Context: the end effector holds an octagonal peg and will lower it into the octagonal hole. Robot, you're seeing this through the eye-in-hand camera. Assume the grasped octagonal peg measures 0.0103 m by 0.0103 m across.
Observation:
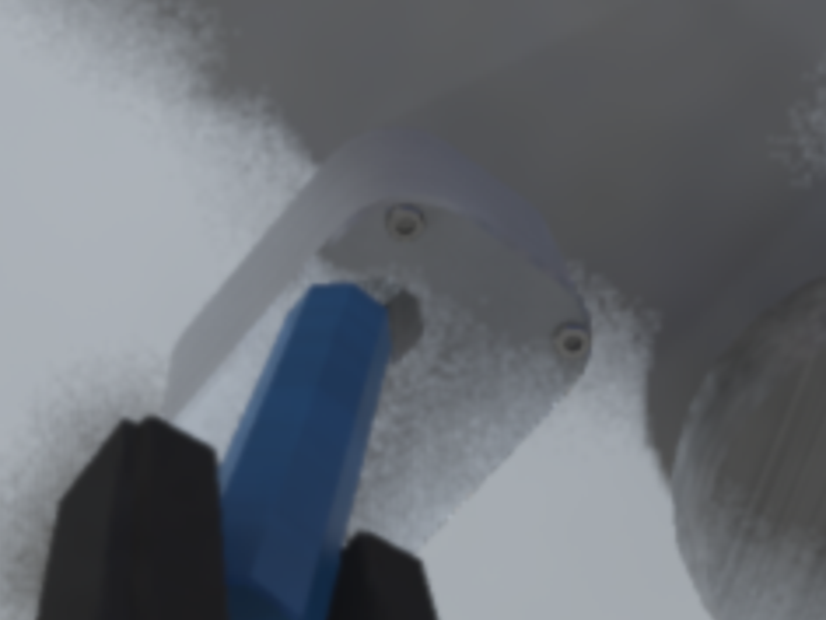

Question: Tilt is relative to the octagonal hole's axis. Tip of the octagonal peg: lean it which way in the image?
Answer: Left
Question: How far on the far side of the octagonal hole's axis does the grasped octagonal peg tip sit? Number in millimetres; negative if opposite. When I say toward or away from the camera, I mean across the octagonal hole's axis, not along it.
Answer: -12.3
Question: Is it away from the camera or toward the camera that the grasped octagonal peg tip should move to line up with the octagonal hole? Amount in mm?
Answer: Away, 12.3 mm
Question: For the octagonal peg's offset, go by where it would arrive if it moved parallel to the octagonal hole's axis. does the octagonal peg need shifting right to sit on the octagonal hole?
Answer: yes
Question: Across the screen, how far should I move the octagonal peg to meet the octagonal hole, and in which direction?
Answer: 3.8 mm to the right
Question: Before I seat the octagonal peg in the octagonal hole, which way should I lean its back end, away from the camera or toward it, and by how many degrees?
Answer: Away from the camera, by 6 degrees.
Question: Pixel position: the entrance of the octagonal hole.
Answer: (373, 323)
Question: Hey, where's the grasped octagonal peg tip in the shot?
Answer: (339, 327)
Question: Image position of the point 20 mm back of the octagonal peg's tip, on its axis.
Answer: (303, 434)
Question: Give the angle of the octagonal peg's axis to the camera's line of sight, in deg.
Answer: 29°
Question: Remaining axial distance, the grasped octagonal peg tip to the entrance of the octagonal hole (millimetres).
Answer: 20.3 mm
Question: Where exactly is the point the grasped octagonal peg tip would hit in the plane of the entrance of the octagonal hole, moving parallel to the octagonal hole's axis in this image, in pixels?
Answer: (330, 236)
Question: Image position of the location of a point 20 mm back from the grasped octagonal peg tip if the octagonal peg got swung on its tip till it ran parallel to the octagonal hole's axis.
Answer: (352, 451)
